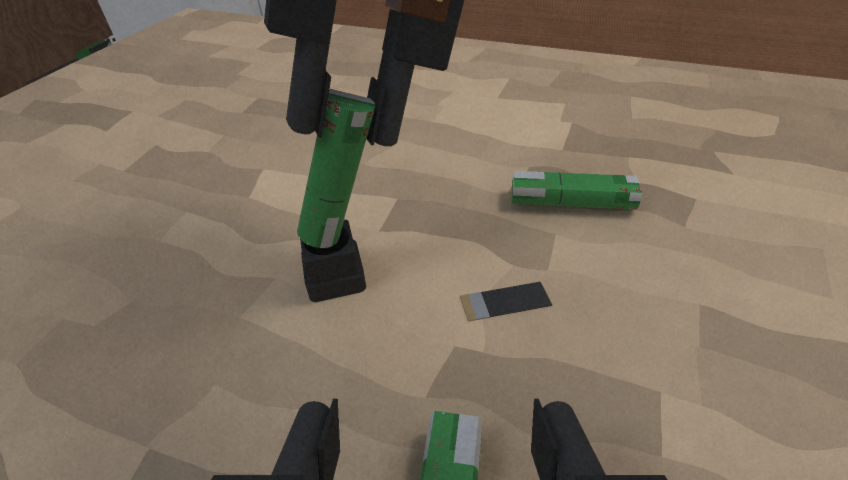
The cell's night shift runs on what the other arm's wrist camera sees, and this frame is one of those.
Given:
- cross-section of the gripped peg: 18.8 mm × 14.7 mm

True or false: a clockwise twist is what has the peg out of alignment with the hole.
True
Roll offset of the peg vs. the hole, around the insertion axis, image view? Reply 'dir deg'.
cw 8
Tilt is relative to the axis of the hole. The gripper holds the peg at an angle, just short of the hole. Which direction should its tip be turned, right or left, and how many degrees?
Right, 21 degrees
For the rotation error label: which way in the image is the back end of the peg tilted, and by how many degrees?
Right, 21°
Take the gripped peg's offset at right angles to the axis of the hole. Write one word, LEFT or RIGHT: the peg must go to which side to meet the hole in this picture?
RIGHT
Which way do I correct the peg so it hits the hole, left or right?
right
